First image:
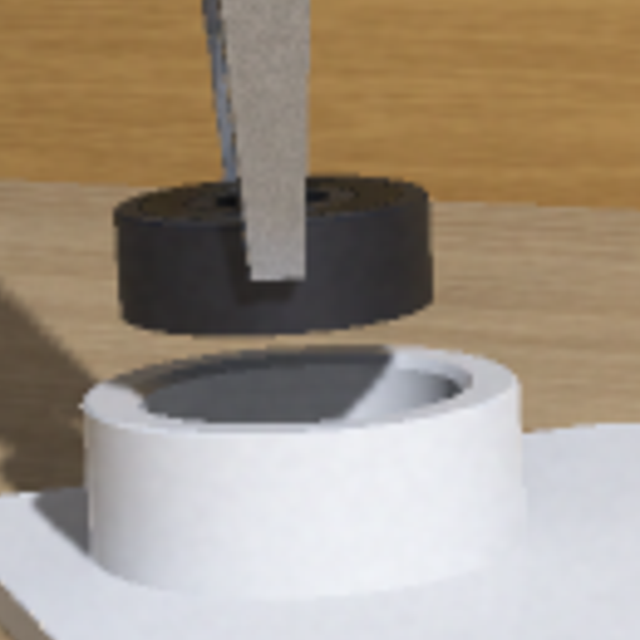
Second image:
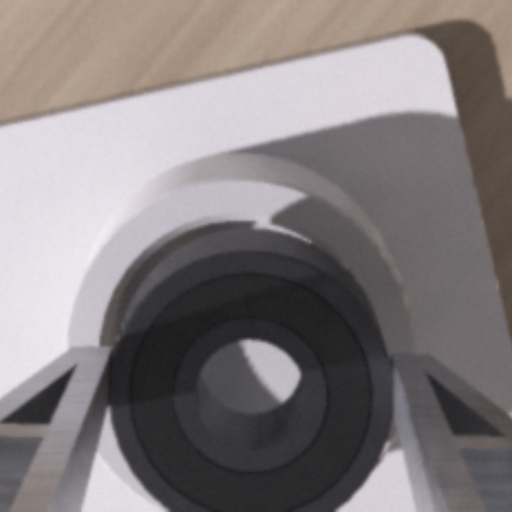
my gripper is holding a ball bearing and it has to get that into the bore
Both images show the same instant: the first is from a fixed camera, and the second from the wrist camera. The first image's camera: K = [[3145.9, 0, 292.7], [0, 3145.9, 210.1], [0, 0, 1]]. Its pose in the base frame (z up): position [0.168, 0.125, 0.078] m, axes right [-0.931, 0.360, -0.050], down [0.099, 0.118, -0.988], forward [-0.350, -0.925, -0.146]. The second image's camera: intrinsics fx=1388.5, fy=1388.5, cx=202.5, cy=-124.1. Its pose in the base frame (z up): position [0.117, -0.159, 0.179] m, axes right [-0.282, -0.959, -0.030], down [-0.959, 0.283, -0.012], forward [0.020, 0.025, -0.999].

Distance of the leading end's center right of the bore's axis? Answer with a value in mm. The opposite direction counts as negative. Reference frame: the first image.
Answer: -1.8
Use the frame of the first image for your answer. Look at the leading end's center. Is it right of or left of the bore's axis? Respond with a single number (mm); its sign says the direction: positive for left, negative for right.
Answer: 1.8
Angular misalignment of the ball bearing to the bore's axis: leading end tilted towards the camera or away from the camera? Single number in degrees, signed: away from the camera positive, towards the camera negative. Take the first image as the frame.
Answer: 1
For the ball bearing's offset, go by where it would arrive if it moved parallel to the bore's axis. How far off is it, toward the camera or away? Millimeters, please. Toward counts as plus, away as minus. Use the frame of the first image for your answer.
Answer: -1.1 mm
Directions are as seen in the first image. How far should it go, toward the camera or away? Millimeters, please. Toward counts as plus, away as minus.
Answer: +1.1 mm
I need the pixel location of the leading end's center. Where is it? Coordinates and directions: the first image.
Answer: [277, 305]
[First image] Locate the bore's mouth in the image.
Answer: [300, 386]
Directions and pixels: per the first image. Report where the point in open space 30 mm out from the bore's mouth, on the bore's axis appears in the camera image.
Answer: [283, 65]
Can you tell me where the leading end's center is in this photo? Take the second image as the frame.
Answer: [250, 362]
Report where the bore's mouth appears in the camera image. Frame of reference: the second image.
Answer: [239, 354]
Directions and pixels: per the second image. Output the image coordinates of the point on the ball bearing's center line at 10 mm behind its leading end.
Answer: [250, 394]
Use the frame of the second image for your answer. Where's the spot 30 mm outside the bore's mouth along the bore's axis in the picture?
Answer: [238, 462]
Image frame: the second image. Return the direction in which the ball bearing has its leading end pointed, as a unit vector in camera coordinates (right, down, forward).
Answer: [0.04, 0.02, 1.00]
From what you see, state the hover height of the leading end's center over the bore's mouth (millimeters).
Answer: 7.5 mm
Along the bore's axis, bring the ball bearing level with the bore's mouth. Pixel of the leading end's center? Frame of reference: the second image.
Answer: [250, 340]
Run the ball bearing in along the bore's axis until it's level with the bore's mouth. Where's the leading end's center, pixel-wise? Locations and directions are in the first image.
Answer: [281, 384]
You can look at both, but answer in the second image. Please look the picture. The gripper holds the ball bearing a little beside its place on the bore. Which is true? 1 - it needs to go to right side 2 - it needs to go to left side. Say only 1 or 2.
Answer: 2
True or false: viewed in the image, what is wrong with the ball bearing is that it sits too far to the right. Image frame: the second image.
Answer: True
